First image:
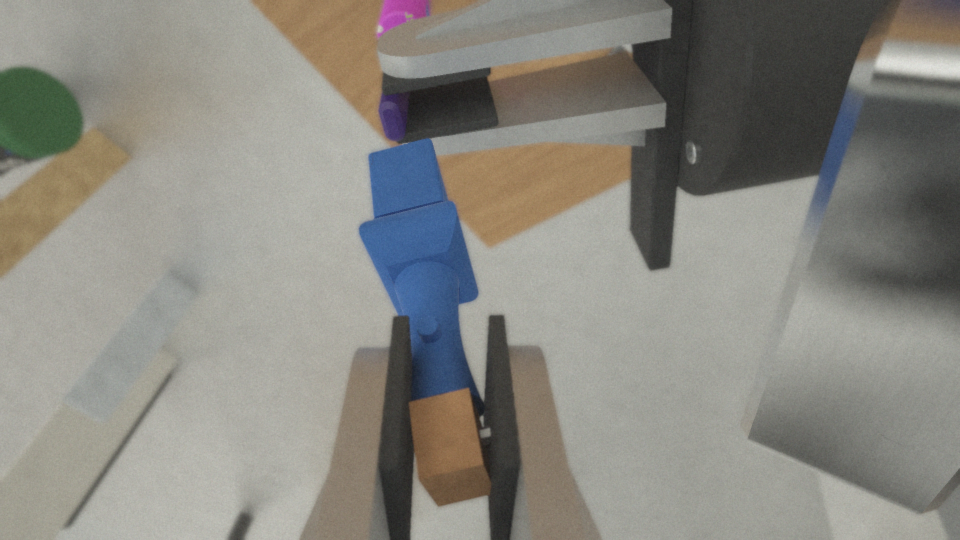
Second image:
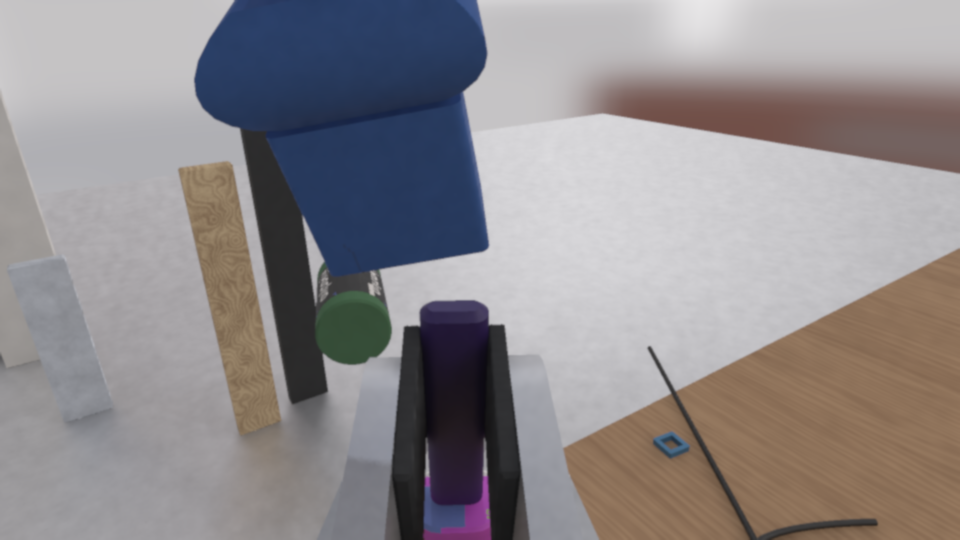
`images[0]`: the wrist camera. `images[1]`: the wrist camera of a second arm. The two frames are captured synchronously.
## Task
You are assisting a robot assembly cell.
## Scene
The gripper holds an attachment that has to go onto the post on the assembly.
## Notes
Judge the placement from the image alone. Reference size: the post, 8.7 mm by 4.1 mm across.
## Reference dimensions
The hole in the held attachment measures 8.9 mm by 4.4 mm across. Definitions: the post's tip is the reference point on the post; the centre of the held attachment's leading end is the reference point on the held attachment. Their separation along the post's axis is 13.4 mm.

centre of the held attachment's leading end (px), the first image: x=410, y=178
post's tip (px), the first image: x=391, y=124
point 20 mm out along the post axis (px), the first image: x=383, y=179
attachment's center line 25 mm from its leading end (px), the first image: x=427, y=284
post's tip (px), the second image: x=454, y=305
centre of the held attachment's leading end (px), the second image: x=410, y=229
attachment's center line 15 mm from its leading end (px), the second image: x=369, y=97
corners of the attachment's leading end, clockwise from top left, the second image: x=341, y=209, x=481, y=184, x=490, y=252, x=330, y=280
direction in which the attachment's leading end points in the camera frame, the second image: [0.16, 0.71, 0.68]
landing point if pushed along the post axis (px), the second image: x=416, y=324
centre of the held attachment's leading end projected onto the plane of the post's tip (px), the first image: x=413, y=141
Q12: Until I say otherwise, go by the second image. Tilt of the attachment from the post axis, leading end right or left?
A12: right
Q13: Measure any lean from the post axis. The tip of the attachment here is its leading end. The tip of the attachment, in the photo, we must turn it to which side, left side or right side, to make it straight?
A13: left
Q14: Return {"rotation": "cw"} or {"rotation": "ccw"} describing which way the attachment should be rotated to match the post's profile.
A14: {"rotation": "cw"}
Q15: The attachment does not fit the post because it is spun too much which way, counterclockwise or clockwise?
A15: counterclockwise
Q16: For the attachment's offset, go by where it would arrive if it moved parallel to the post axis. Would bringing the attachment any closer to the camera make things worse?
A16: Yes
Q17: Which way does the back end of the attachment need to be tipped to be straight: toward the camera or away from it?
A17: The back end needs to be tipped away from the camera.
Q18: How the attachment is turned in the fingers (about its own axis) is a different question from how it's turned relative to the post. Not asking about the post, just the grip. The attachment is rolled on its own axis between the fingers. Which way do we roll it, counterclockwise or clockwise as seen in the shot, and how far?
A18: Clockwise, 11°
